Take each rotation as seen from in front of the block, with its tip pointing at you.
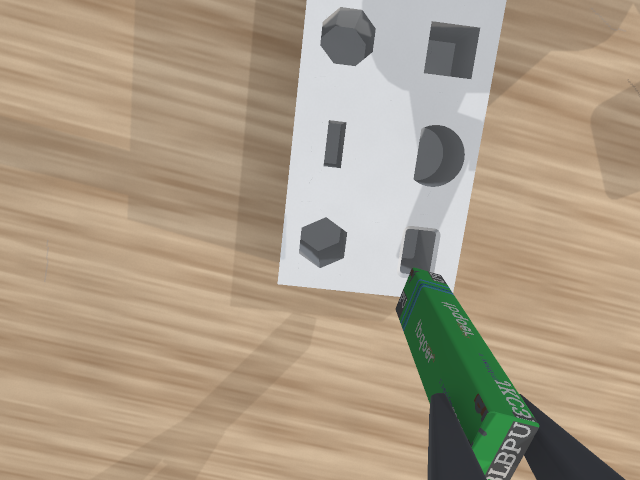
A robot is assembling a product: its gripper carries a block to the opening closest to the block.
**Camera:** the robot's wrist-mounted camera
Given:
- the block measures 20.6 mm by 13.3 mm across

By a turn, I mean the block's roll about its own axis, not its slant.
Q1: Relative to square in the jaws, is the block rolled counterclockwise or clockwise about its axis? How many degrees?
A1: counterclockwise, 17.0 deg

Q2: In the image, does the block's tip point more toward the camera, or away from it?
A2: away
